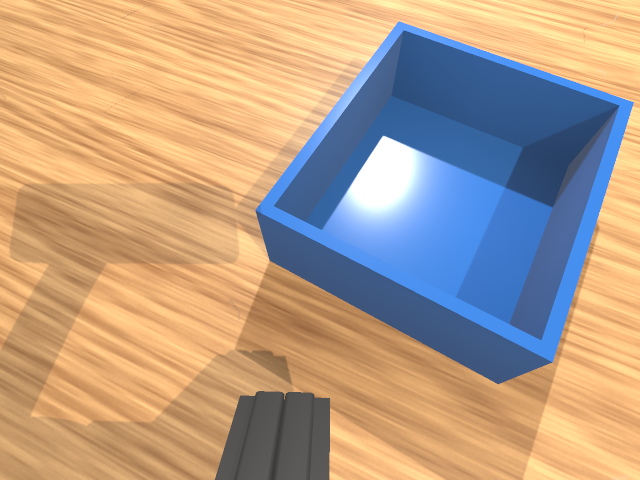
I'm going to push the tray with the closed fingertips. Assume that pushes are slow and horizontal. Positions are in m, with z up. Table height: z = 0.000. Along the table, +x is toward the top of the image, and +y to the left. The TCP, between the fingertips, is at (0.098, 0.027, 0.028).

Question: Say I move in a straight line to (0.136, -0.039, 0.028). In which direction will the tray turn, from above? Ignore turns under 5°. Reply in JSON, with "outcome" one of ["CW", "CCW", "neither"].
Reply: {"outcome": "CCW"}
